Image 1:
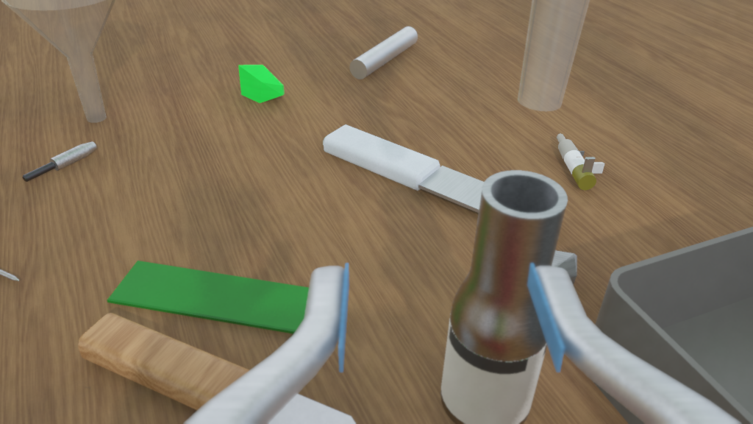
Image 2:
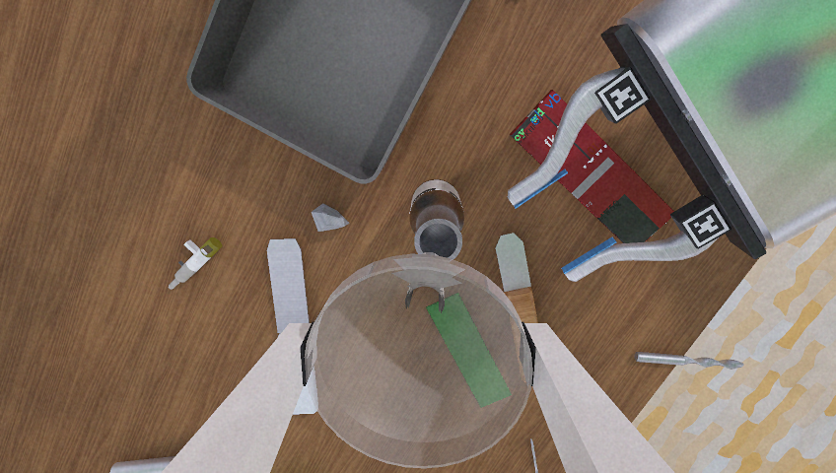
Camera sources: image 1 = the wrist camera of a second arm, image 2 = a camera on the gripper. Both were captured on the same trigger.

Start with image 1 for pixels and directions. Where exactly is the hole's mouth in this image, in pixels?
(524,193)
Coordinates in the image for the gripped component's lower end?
(539,101)
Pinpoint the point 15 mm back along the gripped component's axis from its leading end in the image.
(550,48)
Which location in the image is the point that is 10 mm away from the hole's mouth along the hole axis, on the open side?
(530,164)
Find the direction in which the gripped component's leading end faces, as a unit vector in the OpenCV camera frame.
[-0.05, 0.82, 0.57]
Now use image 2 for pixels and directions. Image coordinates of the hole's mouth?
(438,241)
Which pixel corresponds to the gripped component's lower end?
(429,264)
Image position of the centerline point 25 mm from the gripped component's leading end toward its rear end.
(426,284)
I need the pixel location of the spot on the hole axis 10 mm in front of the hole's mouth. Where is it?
(438,247)
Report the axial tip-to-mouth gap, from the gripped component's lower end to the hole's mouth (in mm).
27
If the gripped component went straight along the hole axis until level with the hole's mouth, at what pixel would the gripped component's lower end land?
(429,246)
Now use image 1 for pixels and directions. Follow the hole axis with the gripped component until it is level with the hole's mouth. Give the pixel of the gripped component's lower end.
(523,183)
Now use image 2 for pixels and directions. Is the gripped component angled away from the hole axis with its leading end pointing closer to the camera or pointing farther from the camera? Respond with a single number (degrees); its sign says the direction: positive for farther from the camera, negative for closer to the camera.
0
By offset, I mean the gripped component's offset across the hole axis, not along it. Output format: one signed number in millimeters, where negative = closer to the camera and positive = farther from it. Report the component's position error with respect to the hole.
2
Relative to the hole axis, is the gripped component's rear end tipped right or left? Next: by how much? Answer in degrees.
2° left
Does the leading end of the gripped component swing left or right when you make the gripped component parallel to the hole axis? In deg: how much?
2° left
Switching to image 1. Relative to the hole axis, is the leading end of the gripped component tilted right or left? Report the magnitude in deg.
1° left
